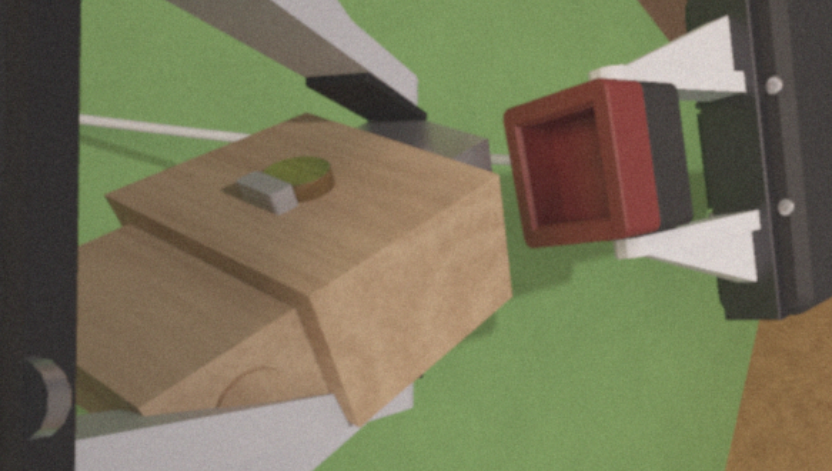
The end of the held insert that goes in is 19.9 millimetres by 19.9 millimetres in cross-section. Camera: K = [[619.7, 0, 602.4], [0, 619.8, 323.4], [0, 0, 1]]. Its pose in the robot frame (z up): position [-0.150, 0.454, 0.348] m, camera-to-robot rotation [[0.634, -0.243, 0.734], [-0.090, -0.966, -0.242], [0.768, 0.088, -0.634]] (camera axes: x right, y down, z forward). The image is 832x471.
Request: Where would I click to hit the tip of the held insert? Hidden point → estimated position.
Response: (451,178)

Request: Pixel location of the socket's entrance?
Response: (560,171)

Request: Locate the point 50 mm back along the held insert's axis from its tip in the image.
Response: (164,350)

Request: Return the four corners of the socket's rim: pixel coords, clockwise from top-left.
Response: (517,128), (590,106), (607,216), (535,226)

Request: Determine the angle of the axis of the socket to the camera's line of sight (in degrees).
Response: 44°

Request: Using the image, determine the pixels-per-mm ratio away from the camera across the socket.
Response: 3.5

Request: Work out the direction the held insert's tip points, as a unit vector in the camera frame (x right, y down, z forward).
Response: [0.52, -0.56, 0.65]

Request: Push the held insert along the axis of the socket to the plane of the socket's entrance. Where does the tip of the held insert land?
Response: (567,168)

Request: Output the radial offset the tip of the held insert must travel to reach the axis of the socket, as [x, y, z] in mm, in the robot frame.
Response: [0.0, -0.4, -2.0]

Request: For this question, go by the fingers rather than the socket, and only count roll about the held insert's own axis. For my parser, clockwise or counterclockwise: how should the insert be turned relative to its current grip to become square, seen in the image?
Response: counterclockwise

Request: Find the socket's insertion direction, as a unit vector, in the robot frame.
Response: [1.00, 0.00, 0.01]

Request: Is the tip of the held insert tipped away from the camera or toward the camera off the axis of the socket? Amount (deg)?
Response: Away, 4°

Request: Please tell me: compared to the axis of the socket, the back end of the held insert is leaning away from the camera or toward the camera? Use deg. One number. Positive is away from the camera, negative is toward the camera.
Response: -4

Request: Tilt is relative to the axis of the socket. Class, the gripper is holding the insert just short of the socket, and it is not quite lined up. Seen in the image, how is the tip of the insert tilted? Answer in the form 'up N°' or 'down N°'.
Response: up 20°

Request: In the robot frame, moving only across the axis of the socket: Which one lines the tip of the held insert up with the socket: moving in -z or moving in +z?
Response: -z

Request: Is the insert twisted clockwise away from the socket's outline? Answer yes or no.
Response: Yes

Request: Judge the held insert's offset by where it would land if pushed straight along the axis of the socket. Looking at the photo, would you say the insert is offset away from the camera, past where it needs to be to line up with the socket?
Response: No

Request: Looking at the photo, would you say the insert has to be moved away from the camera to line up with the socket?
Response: Yes

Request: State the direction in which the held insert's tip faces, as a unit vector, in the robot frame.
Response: [0.94, 0.34, -0.06]

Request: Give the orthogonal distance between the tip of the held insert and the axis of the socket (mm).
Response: 2 mm
